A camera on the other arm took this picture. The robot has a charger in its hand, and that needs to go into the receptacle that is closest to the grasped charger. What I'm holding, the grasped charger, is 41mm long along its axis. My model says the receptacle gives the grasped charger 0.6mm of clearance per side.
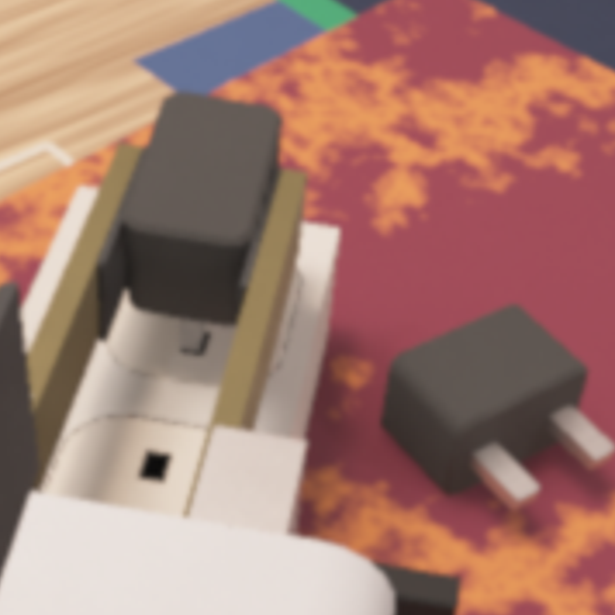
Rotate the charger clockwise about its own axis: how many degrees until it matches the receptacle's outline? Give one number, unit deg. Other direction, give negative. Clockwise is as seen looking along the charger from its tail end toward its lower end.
0
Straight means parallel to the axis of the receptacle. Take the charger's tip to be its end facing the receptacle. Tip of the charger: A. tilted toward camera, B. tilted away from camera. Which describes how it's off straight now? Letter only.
B
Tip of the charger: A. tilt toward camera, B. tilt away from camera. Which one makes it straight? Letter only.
A
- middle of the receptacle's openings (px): (206, 307)
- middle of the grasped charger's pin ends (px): (204, 300)
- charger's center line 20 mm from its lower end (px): (205, 235)
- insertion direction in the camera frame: [-0.09, 0.71, 0.69]
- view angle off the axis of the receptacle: 48°
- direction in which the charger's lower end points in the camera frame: [-0.08, 0.62, 0.78]
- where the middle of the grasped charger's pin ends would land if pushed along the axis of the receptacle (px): (204, 307)
